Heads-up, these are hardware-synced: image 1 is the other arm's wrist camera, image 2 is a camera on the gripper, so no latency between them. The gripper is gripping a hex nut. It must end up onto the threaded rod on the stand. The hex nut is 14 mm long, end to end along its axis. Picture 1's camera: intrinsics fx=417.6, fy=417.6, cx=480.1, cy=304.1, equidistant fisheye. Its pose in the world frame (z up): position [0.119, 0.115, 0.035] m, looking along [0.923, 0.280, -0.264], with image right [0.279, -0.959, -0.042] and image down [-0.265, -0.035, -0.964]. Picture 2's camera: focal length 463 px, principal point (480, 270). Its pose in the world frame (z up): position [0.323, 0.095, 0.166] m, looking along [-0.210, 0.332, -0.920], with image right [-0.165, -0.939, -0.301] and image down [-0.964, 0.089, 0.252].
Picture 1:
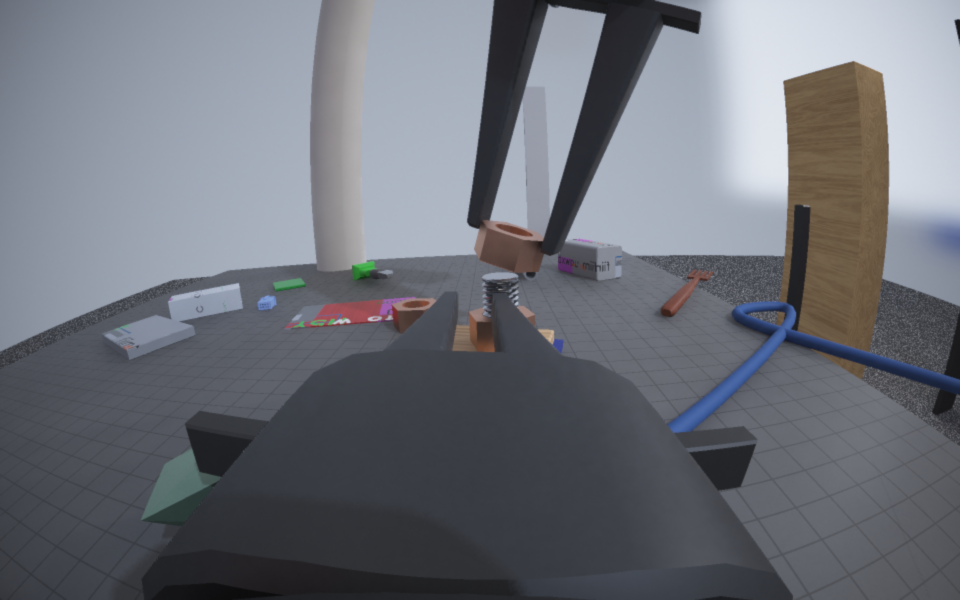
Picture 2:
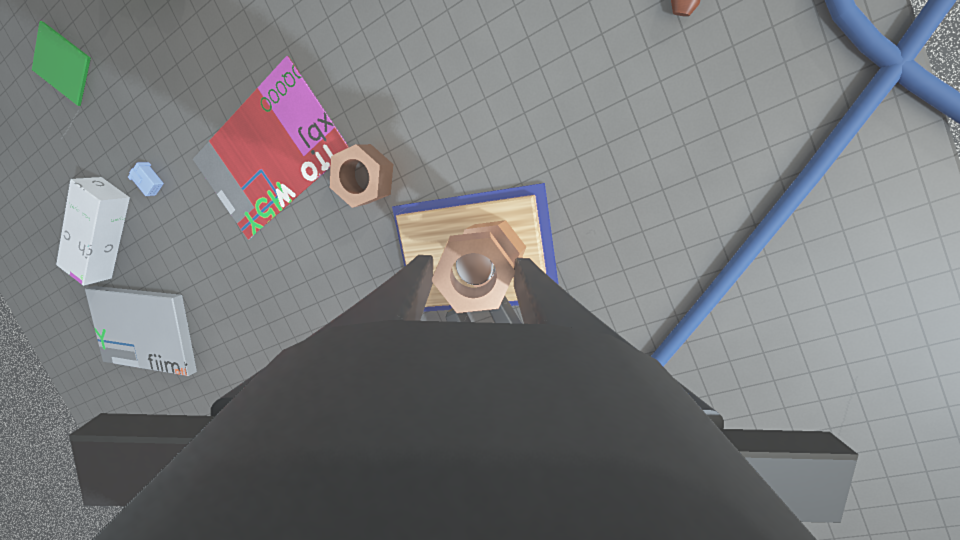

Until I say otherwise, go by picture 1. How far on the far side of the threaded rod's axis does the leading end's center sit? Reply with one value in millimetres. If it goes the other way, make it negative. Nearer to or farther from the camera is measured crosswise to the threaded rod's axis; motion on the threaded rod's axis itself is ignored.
+0.7
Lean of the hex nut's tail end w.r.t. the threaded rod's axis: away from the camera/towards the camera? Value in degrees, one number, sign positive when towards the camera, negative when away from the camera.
+6
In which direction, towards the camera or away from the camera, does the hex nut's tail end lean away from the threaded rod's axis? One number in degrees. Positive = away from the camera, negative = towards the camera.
-6
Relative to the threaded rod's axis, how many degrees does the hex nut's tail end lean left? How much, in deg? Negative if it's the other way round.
-17
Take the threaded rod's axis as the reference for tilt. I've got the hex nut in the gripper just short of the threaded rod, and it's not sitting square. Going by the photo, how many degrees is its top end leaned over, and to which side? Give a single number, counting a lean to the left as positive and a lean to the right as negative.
-17°
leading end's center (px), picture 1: (505, 260)
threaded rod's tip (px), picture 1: (500, 275)
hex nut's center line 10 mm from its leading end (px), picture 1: (511, 238)
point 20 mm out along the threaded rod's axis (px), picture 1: (498, 228)
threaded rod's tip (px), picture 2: (473, 266)
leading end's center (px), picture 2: (473, 266)
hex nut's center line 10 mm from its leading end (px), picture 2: (473, 273)
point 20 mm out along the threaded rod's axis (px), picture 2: (456, 280)
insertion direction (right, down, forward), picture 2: [0.30, -0.25, 0.92]
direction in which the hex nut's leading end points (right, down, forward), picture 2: [-0.01, -0.24, 0.97]
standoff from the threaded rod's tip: 6.2 mm
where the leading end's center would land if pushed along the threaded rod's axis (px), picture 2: (478, 262)
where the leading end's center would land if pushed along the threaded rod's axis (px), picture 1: (505, 275)
